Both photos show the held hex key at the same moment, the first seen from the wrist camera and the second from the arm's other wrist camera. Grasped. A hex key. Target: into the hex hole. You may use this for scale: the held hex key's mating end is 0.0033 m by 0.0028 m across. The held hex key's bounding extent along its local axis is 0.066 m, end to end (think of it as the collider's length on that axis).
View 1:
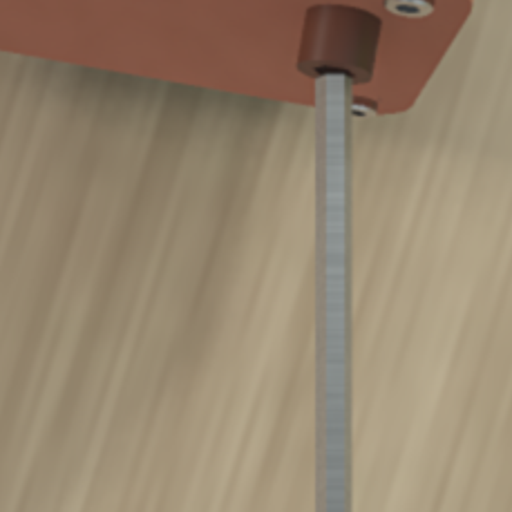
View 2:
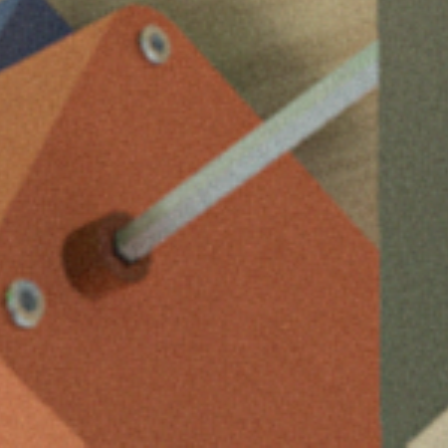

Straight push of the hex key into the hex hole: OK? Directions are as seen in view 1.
No. Swing the hex key's back end 10° to the left, pivoting on its leading end. Then slide it straight in.
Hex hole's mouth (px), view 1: x=334, y=72
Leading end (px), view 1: x=333, y=77
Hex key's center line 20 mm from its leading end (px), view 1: x=333, y=302
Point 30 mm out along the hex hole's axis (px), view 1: x=275, y=405
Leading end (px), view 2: x=128, y=245
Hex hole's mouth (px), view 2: x=125, y=246
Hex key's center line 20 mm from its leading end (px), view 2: x=263, y=145
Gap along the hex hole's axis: 0 mm
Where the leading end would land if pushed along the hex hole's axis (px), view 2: x=125, y=246
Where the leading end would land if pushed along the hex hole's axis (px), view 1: x=334, y=72
